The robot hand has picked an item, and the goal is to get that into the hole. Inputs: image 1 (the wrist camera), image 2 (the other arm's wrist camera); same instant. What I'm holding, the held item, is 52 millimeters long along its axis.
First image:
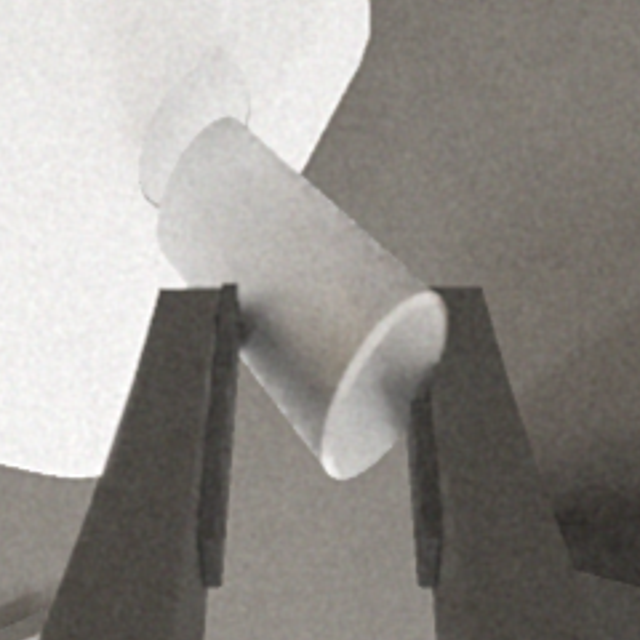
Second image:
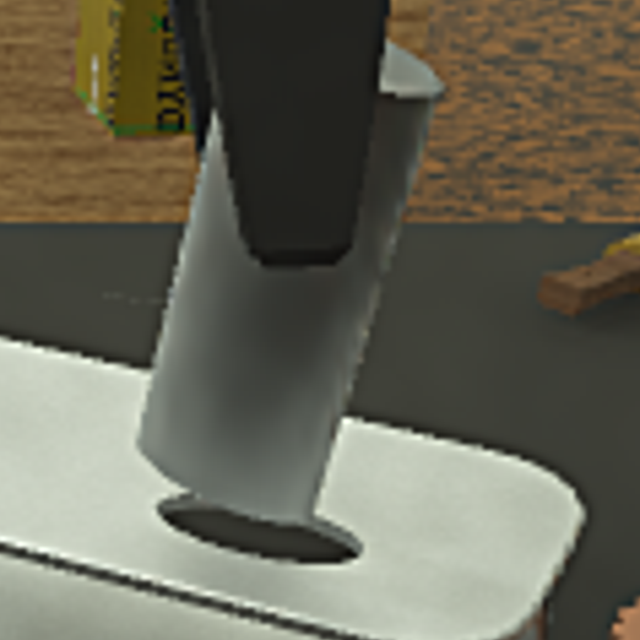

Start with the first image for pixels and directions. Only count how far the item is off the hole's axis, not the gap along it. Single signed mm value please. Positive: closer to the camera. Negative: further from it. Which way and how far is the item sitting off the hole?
-4.2
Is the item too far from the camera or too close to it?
Too far from the camera, by 4.2 mm.
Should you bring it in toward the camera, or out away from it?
In toward the camera
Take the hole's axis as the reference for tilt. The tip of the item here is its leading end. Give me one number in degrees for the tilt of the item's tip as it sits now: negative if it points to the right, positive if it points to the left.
+14°
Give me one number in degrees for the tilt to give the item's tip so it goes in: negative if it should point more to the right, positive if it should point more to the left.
-14°
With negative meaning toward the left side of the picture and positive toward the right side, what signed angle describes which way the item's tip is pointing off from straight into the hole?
-14°
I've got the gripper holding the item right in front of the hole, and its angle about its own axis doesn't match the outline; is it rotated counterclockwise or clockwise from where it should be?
It's rotated 2° clockwise from where it should be.
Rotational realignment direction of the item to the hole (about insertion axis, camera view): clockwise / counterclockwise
counterclockwise
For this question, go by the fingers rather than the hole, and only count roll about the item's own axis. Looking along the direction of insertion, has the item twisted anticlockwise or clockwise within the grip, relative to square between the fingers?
clockwise
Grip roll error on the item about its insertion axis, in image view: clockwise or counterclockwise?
clockwise
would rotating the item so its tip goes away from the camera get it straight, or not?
no
